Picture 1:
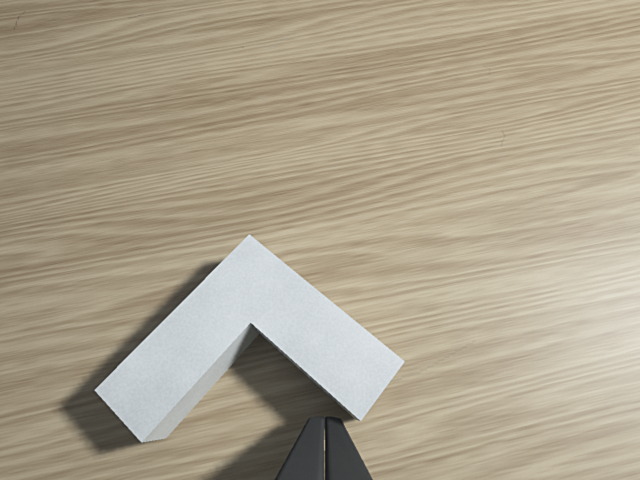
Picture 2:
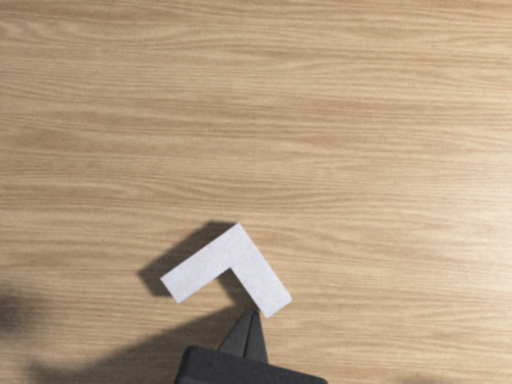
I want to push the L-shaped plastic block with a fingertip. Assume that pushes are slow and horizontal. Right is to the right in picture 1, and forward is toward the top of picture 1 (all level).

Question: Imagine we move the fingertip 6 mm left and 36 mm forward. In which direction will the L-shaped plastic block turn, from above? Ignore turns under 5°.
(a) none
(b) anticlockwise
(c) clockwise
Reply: b

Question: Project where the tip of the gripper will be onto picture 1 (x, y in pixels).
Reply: (308, 319)

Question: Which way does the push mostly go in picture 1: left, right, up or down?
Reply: up

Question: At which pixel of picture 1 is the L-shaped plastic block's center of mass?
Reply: (255, 338)

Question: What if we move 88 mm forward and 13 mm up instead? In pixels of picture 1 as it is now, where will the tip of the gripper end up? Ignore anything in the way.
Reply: (323, 184)

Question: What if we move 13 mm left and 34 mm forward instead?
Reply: (290, 324)

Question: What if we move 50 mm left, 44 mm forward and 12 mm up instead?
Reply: (185, 290)
